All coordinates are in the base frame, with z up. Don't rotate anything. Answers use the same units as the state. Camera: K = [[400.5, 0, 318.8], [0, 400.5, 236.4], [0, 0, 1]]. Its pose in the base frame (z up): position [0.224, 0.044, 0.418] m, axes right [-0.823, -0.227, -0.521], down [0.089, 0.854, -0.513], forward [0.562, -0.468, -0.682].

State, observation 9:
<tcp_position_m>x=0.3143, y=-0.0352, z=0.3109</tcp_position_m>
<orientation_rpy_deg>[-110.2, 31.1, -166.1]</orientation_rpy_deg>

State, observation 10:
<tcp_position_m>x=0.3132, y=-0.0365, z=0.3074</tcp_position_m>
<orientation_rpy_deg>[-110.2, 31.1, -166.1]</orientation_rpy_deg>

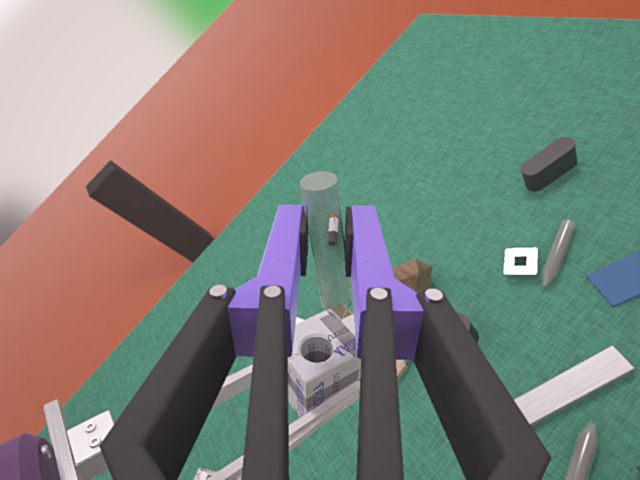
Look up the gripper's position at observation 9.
x=0.3143, y=-0.0352, z=0.3109
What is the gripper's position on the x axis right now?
0.3132
